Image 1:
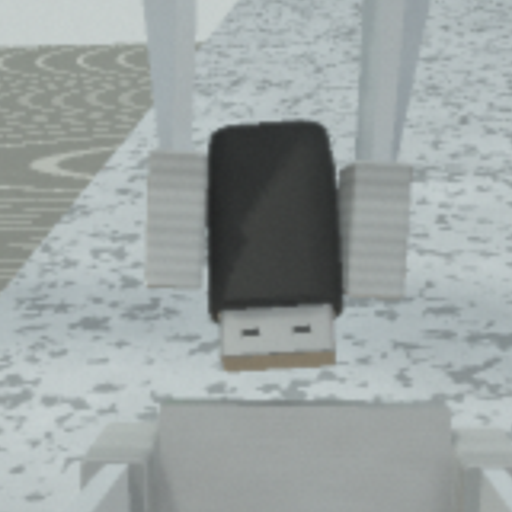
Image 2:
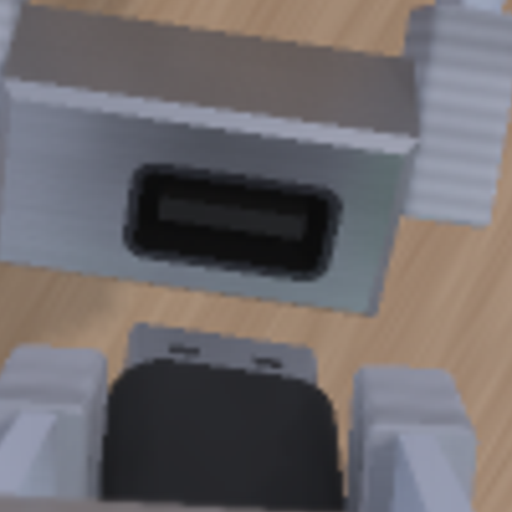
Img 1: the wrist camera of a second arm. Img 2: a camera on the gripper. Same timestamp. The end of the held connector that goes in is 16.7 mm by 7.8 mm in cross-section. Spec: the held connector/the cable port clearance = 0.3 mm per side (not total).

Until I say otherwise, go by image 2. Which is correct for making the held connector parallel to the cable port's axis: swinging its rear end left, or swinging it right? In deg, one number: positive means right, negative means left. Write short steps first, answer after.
Tip at (216, 367)
10 mm back along its center line: (218, 439)
If it were straight, that would be at (211, 437)
The difference has a component of 7.1 px right
At about 11.74 px/mm, that's 7.1 / 11.74 = 0.6 mm
Its rear end leans asin(0.6 / 10) = 3° that way, so its tip points left
Answer: -3
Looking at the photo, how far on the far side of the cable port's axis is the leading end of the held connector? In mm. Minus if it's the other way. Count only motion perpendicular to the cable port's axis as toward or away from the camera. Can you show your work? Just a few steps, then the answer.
Image 2: tip at (216, 367), cable port at (231, 223)
Image 1: tip at (278, 362), cable port at (279, 418)
Let g be the gap along the axis, d the offset away from image 2's camera, and s the offset to the right in image 2
s ≈ -0.4 mm
In image 2 it looks 12.9 mm out along the axis: 0.54 g + 0.84 d = 12.9
In image 1 it looks 8.2 mm out along the axis: 0.97 g - 0.25 d + 0.02 s = 8.2
Solving: g = 10.7 mm, d = 8.5 mm
Answer: 8.5
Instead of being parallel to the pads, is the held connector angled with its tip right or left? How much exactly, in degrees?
left, 3°
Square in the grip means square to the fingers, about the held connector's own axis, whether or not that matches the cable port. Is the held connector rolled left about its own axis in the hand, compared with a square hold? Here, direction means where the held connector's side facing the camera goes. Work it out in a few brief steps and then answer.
Across its tip, its midline runs from (124, 354) to (308, 380)
Square in the fingers, that would run from (123, 365) to (310, 369)
So it's rolled about 9° right
Answer: no
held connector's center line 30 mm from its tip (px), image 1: (270, 174)
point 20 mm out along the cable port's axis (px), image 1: (281, 280)
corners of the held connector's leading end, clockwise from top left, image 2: (131, 319), (317, 346), (298, 414), (117, 388)
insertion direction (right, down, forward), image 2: [0.08, -0.62, 0.78]
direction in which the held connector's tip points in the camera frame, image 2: [0.02, -0.63, 0.78]
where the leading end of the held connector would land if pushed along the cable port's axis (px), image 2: (221, 299)
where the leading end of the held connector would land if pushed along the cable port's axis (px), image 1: (277, 433)
